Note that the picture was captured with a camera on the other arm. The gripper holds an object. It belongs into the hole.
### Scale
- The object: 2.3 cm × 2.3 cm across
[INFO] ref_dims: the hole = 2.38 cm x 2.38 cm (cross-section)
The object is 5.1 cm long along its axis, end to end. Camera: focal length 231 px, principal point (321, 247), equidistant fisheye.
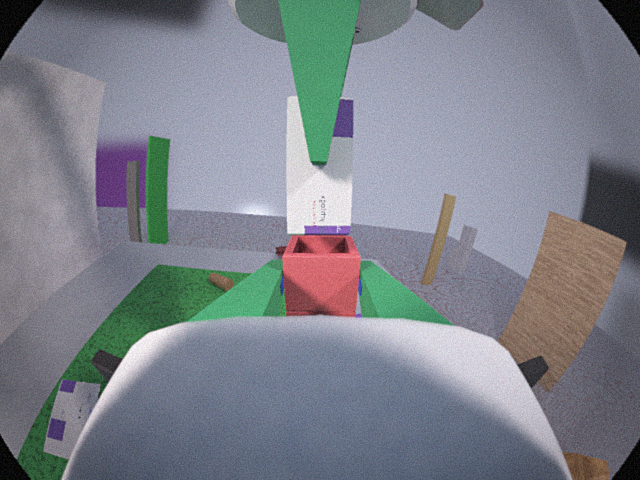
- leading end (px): (317, 228)
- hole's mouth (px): (321, 244)
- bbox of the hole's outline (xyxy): [292, 236, 350, 253]
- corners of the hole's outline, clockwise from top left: (298, 236), (345, 237), (350, 253), (292, 252)
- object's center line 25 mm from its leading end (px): (318, 167)
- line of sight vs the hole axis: 72 degrees
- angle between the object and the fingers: 0 degrees
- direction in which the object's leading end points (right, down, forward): [-0.01, 0.95, 0.32]
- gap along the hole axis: 9.1 mm
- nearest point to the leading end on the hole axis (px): (322, 224)
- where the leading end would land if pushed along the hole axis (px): (317, 249)
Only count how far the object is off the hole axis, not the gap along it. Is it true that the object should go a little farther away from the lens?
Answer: Yes
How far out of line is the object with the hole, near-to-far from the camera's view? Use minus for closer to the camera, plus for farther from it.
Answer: -7.0 mm
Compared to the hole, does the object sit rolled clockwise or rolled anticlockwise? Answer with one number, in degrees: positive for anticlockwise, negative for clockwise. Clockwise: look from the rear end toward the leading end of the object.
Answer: 3
